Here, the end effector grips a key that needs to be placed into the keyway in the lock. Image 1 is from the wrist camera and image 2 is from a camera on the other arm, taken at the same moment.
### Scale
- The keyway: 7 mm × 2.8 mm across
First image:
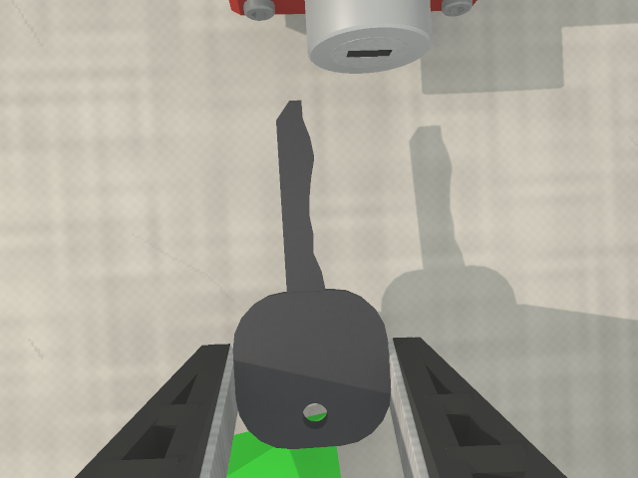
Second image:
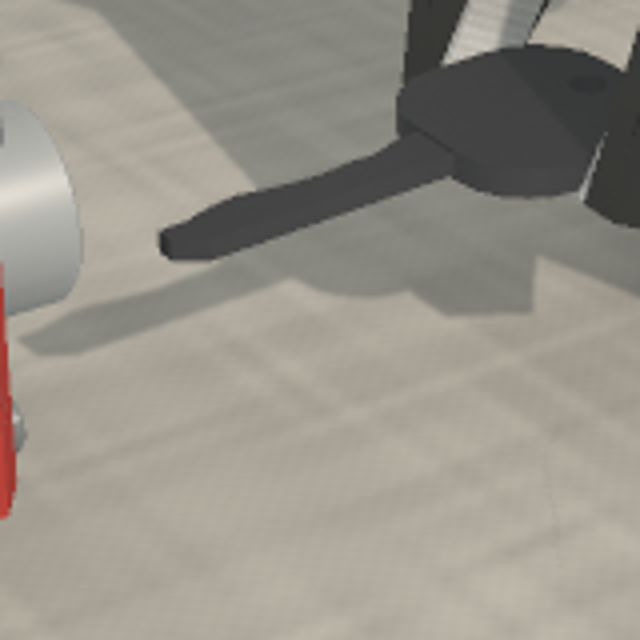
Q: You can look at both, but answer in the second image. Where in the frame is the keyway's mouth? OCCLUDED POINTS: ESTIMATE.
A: (33, 199)
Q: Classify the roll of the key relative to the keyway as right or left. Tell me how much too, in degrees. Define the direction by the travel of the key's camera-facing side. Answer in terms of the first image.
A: Left, 3.1°
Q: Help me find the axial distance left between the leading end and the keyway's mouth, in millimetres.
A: 7 mm
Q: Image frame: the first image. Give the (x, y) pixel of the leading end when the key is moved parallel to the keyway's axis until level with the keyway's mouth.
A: (293, 59)
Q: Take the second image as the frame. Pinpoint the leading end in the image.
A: (164, 245)
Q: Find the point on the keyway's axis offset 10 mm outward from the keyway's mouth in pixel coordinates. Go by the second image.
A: (128, 173)
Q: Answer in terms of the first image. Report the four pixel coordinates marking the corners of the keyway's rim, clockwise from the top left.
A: (348, 50), (392, 49), (388, 56), (346, 57)
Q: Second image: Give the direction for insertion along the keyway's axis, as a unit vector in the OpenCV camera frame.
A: [-0.80, 0.23, -0.55]
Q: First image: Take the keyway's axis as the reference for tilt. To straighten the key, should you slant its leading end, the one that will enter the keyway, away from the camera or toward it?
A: toward
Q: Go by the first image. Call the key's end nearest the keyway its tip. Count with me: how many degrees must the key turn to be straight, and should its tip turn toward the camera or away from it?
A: 2.6 degrees, toward the camera.
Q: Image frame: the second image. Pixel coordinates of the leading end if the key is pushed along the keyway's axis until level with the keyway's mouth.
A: (97, 265)
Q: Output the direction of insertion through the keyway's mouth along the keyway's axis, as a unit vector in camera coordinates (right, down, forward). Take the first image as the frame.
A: [-0.06, -1.00, -0.03]
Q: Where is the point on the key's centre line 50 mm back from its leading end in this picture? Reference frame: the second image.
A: (590, 97)
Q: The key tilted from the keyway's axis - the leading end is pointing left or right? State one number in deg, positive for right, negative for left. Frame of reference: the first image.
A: -0.6
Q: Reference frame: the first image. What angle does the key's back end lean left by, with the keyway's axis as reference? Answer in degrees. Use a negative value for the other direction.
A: -0.6
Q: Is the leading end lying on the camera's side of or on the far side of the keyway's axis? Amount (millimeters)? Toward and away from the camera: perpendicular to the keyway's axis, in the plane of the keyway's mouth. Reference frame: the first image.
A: 0 mm
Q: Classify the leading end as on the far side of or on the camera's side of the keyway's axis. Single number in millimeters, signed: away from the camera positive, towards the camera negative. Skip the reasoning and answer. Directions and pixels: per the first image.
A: 0
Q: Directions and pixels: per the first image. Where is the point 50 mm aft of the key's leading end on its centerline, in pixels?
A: (315, 414)
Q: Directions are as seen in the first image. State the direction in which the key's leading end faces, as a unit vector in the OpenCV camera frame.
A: [-0.06, -1.00, 0.02]
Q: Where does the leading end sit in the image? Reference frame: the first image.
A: (295, 102)
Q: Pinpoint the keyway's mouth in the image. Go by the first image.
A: (369, 53)
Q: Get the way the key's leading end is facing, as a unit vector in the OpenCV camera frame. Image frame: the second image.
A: [-0.80, 0.27, -0.54]
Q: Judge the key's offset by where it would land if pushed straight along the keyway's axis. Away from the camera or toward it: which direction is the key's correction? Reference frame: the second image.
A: Away from the camera.
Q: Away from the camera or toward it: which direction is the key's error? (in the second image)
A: Toward the camera.
